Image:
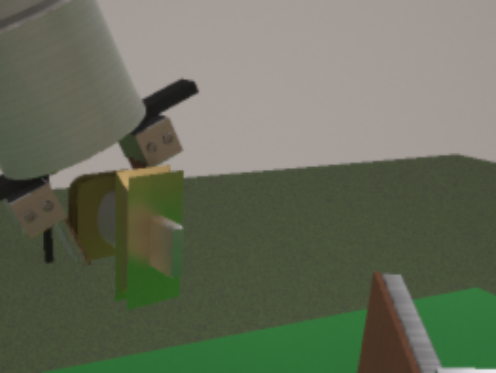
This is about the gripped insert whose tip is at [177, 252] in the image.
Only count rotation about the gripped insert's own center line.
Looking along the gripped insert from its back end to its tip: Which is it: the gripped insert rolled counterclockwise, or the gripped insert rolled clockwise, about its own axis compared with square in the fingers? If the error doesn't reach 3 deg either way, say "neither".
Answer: counterclockwise
